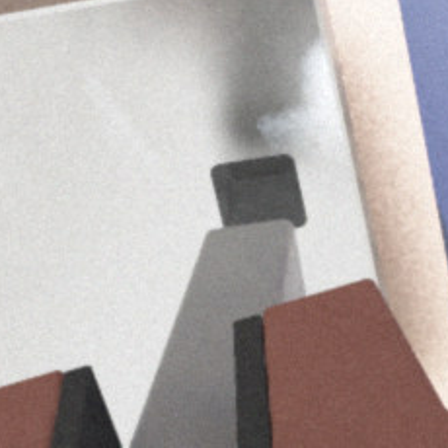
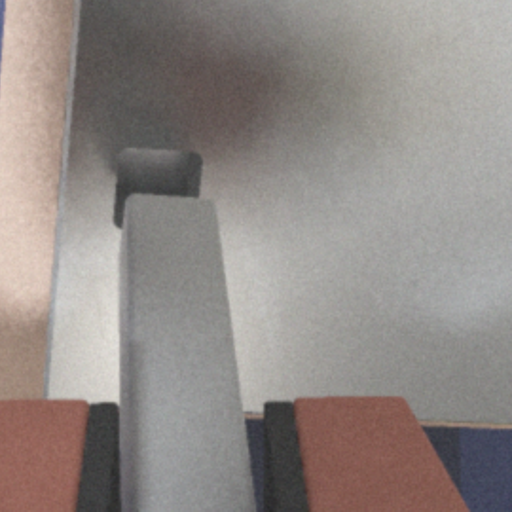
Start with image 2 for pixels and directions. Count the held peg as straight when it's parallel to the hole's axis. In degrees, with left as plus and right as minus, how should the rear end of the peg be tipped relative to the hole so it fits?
-5°
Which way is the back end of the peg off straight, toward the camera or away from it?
Away from the camera, by 15°.
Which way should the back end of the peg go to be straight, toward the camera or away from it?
Toward the camera, by 15°.
